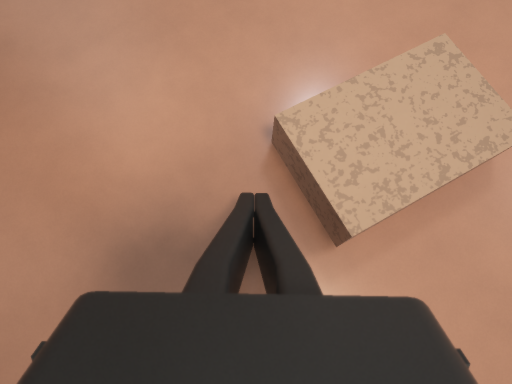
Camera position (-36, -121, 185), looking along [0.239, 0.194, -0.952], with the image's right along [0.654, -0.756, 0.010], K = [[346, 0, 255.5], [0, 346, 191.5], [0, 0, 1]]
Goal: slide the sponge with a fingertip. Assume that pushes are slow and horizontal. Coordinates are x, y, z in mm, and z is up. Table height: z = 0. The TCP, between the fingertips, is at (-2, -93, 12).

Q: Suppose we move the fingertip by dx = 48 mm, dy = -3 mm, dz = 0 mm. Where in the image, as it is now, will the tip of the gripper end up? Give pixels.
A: (316, 152)

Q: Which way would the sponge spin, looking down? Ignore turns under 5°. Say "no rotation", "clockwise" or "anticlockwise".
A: clockwise
